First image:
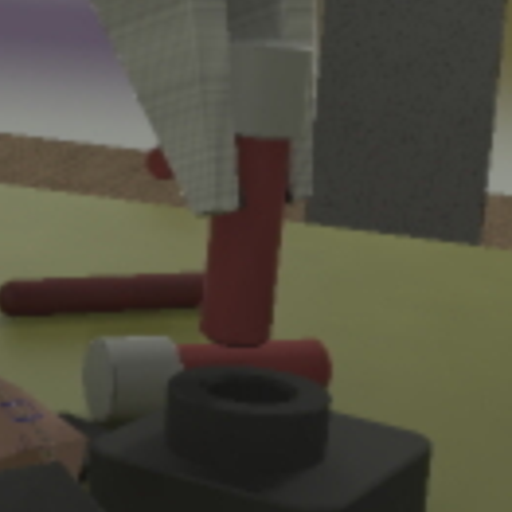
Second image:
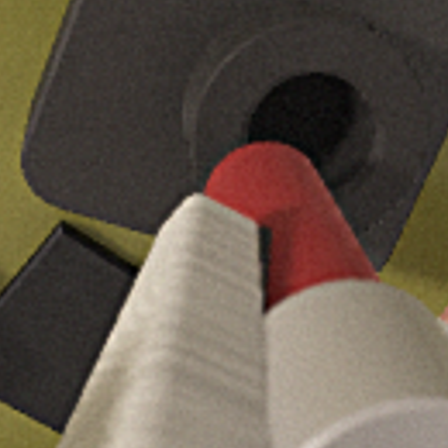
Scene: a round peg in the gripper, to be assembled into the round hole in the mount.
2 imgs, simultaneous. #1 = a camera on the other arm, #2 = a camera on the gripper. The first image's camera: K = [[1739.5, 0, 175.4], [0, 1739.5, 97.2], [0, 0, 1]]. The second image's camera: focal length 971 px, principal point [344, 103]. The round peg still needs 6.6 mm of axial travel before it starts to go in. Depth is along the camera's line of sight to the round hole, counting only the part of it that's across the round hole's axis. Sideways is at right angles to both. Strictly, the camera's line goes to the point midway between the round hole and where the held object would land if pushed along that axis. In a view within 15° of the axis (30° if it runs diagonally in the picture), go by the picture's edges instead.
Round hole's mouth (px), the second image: [314, 138]
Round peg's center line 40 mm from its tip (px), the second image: [342, 387]
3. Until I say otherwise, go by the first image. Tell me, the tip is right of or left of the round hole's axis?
Left
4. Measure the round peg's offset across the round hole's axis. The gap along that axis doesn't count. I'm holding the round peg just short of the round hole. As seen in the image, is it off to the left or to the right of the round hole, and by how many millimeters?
To the left, 3 mm
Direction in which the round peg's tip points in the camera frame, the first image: [-0.09, 0.99, 0.12]
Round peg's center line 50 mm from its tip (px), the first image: [261, 72]
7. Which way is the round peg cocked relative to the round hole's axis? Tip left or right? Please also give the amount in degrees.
Left, 1 degree
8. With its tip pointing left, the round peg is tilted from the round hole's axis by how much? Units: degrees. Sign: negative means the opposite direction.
1
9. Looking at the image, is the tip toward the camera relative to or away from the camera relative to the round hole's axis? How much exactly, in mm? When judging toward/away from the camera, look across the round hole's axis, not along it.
Away, 8 mm
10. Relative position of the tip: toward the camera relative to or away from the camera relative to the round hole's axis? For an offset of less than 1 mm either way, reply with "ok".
Away
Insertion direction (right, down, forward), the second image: [-0.24, -0.29, 0.93]
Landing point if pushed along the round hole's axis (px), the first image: [231, 374]
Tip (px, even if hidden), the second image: [261, 193]
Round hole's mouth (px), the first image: [249, 388]
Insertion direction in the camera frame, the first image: [-0.08, 0.99, 0.13]
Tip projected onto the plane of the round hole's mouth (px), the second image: [253, 172]
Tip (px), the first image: [234, 340]
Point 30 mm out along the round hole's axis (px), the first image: [264, 226]
